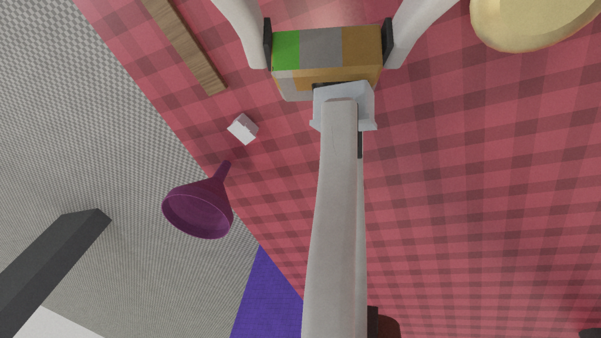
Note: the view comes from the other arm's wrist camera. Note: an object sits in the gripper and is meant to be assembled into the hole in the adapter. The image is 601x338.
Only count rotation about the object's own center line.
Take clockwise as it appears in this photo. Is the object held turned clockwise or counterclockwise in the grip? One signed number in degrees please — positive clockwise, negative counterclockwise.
-10
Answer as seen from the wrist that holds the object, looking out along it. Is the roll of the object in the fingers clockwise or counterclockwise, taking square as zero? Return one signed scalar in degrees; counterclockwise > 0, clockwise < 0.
10
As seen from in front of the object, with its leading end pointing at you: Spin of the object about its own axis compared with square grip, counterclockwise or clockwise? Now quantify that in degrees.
Clockwise, 10 degrees
